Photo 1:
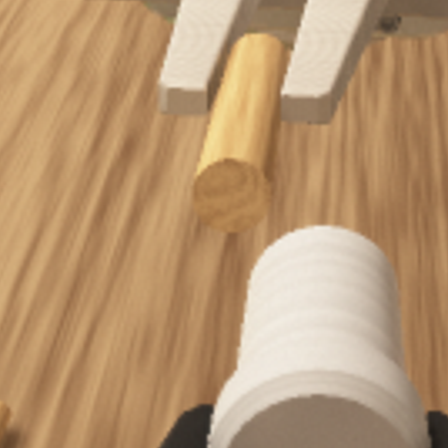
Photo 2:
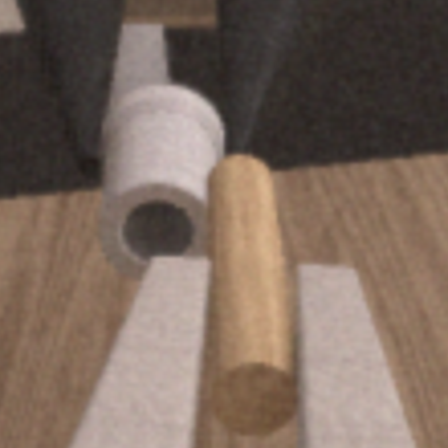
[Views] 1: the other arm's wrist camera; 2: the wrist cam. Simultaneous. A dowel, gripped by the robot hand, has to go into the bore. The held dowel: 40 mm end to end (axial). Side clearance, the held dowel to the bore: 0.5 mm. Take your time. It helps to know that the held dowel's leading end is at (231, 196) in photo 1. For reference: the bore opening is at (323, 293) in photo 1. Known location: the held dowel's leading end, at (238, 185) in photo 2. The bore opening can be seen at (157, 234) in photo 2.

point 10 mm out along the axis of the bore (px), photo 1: (324, 245)
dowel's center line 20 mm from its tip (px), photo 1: (246, 120)
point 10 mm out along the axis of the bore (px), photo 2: (155, 278)
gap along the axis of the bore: 3.0 mm
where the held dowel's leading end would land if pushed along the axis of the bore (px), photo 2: (237, 173)
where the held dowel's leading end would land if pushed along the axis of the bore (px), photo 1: (228, 209)

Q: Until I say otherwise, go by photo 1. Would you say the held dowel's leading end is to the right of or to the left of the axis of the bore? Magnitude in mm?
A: left, 11.3 mm

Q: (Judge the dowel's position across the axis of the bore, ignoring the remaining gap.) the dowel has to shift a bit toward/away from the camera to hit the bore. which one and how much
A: away, 8.8 mm

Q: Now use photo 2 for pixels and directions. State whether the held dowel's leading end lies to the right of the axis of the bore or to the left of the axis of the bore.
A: right

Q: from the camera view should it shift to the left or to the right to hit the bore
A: to the left
